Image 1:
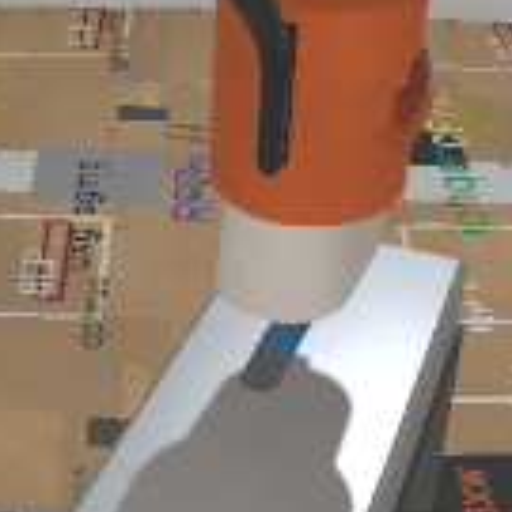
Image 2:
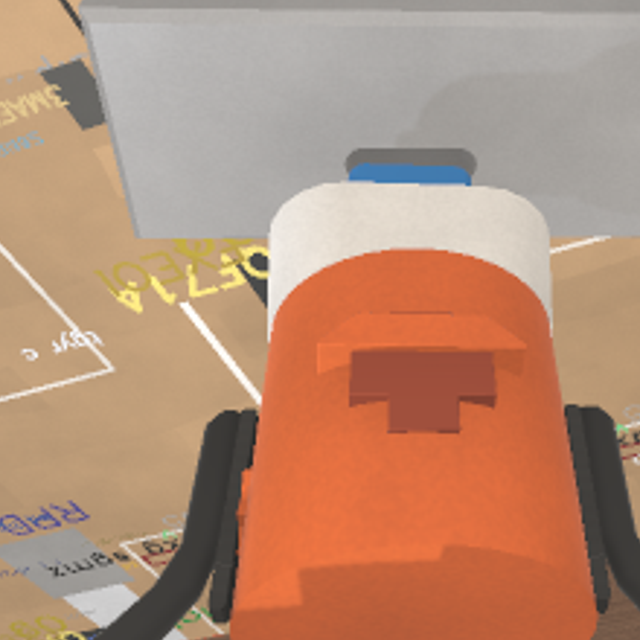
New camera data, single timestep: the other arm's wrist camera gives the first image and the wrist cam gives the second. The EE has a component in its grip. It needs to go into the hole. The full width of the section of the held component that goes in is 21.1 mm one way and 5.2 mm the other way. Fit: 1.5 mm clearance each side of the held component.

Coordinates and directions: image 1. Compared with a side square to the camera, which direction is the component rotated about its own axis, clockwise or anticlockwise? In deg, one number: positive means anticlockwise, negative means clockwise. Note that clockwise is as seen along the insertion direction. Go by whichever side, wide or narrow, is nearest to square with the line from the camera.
-17
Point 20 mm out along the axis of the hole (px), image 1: [278, 275]
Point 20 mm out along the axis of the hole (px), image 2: [410, 241]
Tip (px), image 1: [295, 328]
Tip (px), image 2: [410, 176]

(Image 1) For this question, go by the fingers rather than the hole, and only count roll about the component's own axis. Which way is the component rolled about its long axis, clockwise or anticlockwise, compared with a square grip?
Clockwise
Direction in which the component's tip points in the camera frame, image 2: [-0.06, -0.62, 0.79]
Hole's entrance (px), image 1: [272, 356]
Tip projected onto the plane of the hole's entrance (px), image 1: [292, 360]

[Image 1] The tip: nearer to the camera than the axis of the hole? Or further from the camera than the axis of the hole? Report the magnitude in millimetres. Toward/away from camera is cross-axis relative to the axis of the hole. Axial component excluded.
Nearer, 0.9 mm
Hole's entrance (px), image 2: [411, 165]
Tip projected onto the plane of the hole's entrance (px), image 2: [410, 147]

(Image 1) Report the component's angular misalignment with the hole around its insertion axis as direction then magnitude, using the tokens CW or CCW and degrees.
CW 3

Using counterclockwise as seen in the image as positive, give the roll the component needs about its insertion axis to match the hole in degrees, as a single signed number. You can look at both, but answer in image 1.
3
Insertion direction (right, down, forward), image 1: [-0.06, 0.88, 0.47]
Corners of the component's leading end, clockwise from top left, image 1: [300, 299], [322, 305], [290, 359], [266, 352]

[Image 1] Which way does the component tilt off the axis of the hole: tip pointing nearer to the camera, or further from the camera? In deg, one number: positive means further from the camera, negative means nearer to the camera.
1
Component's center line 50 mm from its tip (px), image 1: [313, 106]
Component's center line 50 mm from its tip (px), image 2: [413, 421]

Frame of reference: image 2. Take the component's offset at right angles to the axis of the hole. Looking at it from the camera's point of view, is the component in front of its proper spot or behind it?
front

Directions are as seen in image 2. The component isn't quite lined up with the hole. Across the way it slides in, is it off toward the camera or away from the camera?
toward
